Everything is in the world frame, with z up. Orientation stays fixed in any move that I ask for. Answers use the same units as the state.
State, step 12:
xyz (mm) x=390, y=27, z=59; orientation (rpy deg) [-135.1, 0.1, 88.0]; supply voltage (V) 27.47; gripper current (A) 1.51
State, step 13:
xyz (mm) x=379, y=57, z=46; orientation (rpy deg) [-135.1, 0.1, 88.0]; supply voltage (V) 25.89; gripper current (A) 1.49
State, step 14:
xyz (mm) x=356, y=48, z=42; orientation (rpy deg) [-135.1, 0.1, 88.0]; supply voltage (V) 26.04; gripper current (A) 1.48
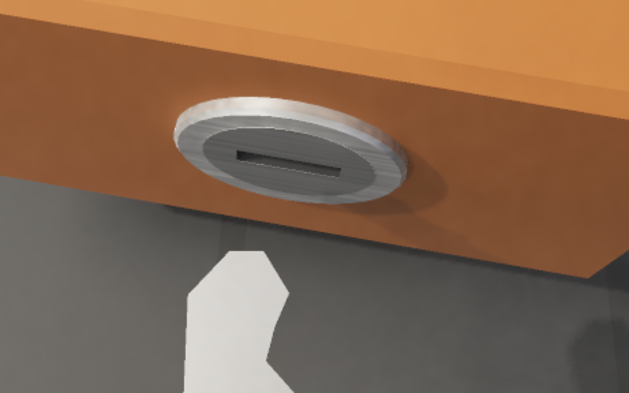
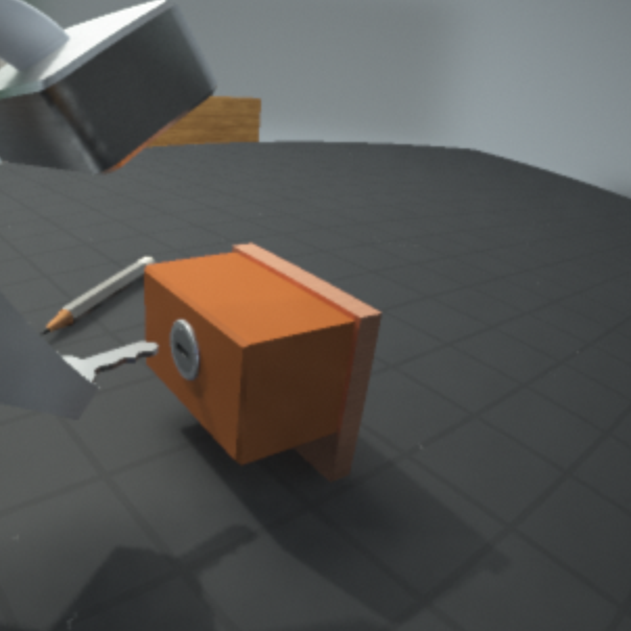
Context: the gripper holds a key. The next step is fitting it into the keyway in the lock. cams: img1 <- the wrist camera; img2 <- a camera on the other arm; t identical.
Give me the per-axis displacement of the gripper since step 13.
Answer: x=-23, y=-9, z=-4
